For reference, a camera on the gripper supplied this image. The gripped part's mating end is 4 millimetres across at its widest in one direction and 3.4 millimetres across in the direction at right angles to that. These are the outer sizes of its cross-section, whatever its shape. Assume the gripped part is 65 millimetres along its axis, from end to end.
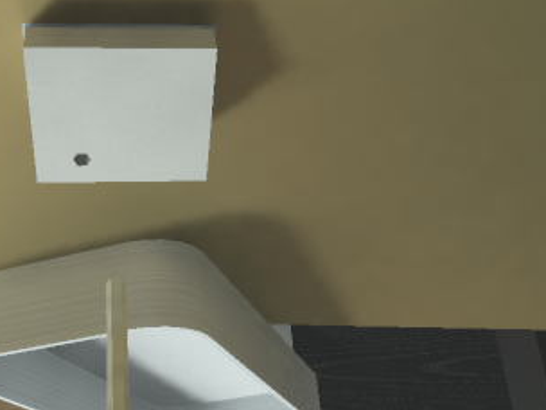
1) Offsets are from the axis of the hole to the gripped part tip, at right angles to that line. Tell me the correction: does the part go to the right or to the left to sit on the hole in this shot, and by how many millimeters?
To the left, 7 millimeters

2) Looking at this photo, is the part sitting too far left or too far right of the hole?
It's sitting too far right.

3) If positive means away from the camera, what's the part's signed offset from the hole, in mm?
-1 mm
